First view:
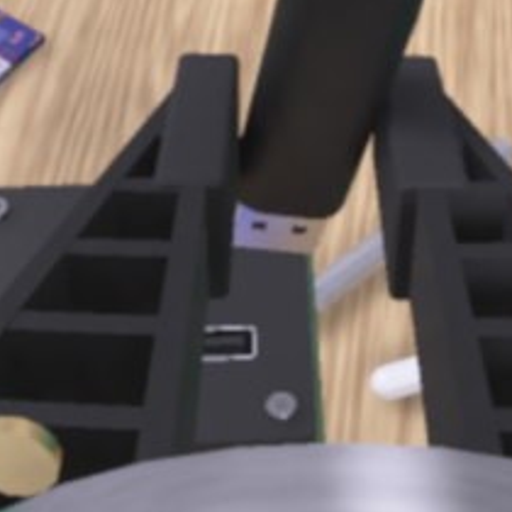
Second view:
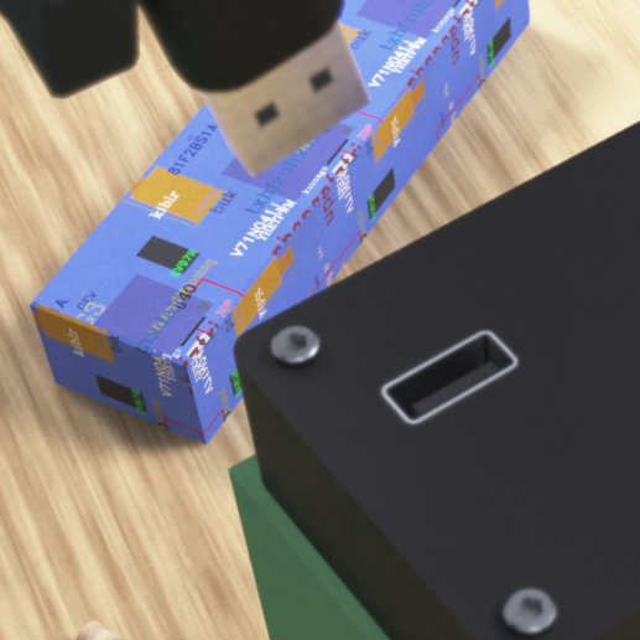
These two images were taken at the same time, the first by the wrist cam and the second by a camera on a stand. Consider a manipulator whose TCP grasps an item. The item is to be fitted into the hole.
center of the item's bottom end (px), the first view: (271, 236)
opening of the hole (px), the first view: (214, 343)
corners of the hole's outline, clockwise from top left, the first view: (176, 331), (252, 328), (253, 355), (176, 358)
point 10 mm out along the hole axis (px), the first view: (210, 315)
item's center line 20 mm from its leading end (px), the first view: (300, 149)
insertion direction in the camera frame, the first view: [0.03, 0.67, 0.75]
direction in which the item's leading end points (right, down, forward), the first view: [-0.17, 0.66, 0.73]
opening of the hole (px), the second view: (450, 376)
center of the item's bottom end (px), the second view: (300, 125)
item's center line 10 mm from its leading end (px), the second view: (264, 46)
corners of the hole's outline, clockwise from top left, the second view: (383, 390), (486, 332), (516, 363), (412, 422)
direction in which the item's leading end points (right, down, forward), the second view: [0.17, 0.49, 0.86]
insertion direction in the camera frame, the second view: [0.01, 0.60, 0.80]
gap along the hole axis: 37.4 mm
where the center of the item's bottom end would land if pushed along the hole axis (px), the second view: (345, 405)
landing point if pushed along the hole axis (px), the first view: (278, 357)
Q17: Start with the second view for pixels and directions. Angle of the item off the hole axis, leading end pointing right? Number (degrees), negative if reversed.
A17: 10
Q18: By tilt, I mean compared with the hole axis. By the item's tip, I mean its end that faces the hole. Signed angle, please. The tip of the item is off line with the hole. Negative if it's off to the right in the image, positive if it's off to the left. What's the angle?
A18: -10°
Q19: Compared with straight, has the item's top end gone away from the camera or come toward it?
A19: Toward
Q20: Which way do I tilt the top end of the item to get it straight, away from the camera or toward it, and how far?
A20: Away from the camera, 6 degrees
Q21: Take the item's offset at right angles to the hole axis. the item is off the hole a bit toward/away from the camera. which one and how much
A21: toward, 2.1 mm
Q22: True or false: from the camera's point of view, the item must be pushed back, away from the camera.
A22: True
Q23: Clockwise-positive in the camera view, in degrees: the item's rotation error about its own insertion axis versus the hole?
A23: 3°
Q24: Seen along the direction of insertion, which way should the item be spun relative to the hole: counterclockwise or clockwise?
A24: It should be spun counterclockwise.
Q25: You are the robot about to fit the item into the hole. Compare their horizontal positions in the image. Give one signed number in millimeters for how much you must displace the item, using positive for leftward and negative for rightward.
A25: -10.6 mm
